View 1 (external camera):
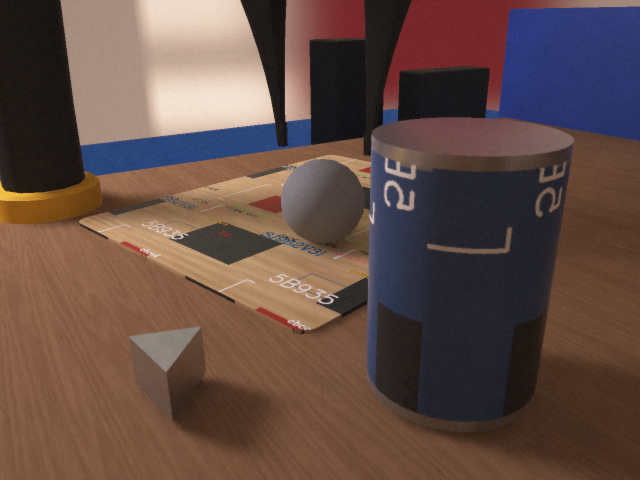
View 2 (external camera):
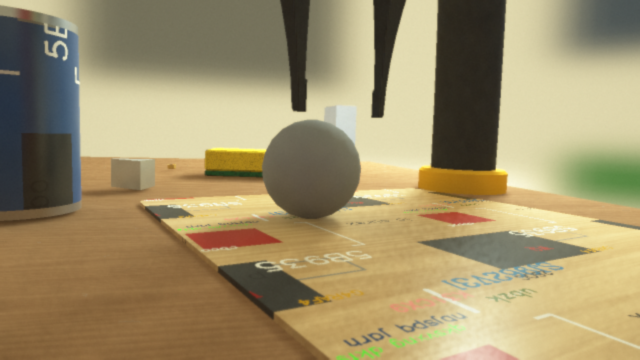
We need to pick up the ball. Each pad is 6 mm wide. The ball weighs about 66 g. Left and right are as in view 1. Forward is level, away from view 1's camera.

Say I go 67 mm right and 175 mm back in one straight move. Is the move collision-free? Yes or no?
No
